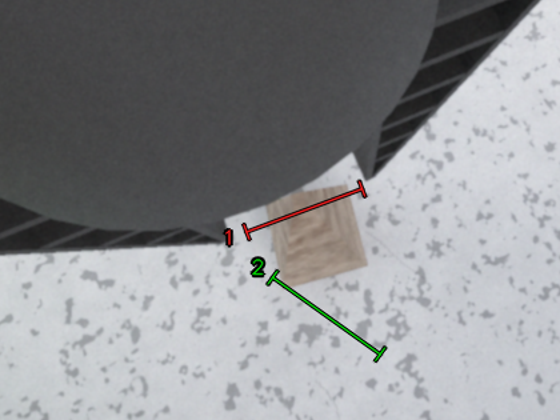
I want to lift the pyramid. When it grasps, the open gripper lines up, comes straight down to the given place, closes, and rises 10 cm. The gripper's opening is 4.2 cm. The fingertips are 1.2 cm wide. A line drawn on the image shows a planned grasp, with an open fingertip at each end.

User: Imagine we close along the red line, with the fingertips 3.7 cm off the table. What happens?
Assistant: It's held firmly, and lifts cleanly.
